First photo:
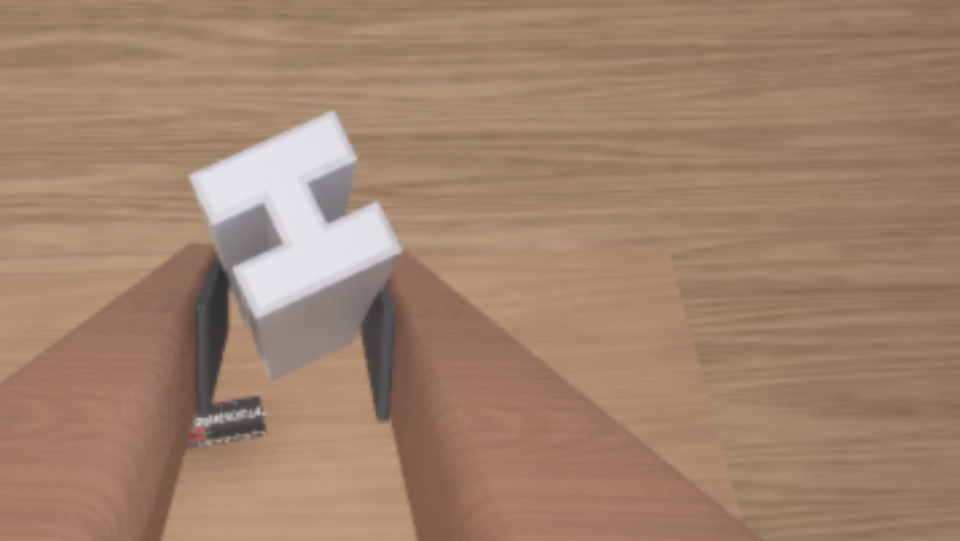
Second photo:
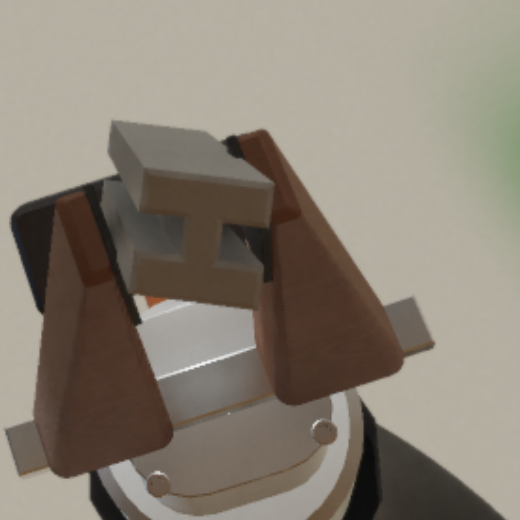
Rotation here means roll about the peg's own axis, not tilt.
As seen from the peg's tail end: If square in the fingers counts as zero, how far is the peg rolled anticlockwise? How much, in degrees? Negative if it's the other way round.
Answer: 26

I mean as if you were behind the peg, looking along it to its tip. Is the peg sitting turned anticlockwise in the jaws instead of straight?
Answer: Yes
